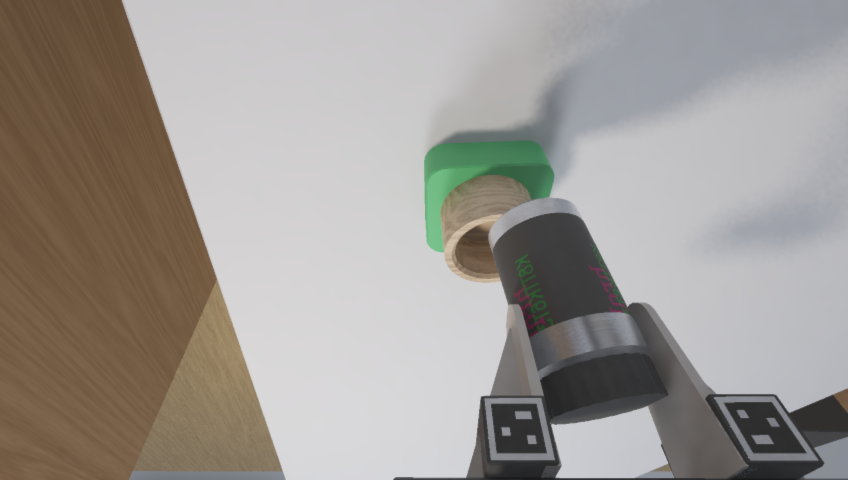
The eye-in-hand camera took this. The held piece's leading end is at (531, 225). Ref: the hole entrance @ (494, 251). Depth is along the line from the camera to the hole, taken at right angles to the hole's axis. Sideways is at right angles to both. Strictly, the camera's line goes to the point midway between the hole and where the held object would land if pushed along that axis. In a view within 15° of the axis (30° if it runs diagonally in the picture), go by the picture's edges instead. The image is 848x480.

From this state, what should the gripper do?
Tilt the held piece's back end 3° to the left and 10° nearer to the camera, pivoting on its leading end. Shift the held piece 20.0 mm to the left and 25.6 mm further from the camera. Then slide it straight in.
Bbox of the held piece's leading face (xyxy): [491, 197, 572, 248]
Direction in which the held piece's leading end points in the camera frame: [-0.15, -0.80, 0.58]
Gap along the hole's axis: 12.6 mm
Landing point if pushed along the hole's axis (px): (525, 206)
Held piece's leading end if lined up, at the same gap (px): (498, 270)
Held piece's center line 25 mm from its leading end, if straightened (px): (546, 268)
